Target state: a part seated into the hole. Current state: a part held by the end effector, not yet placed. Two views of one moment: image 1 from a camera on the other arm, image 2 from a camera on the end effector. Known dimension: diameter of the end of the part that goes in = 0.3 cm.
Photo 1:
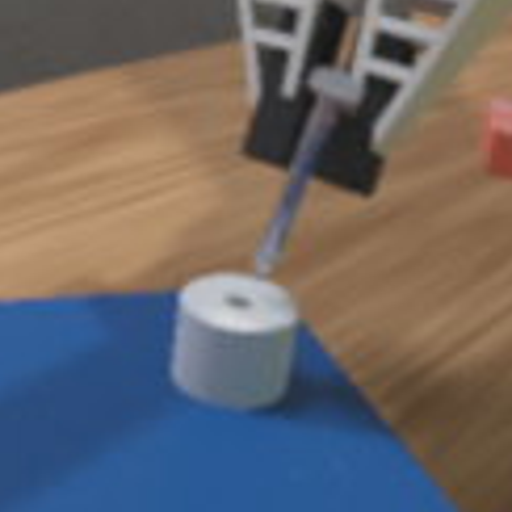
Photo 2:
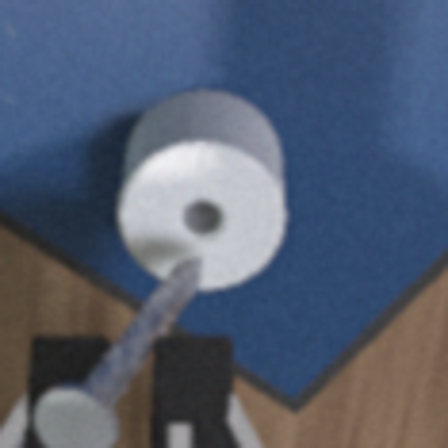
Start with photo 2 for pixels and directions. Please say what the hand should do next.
Tilt the part's rear end 16° right and 6° away from the camera, pivoting on its leading end. Move the part 3.2 mm towards the camera. Then slide it straight in.
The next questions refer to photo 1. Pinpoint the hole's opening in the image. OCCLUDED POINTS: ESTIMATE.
x=240, y=300
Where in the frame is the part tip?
x=254, y=282
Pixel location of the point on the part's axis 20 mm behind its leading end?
x=303, y=167
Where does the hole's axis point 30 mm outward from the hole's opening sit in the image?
x=269, y=87
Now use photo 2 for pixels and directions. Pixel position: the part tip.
x=200, y=257
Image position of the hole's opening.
x=202, y=220
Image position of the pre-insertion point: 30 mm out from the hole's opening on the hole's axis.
x=195, y=406
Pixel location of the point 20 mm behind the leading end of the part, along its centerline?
x=131, y=350
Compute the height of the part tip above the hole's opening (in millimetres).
1.6
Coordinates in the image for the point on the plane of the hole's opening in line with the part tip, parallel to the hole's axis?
x=200, y=249
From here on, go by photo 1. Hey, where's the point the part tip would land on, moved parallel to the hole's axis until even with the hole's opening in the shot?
x=253, y=293
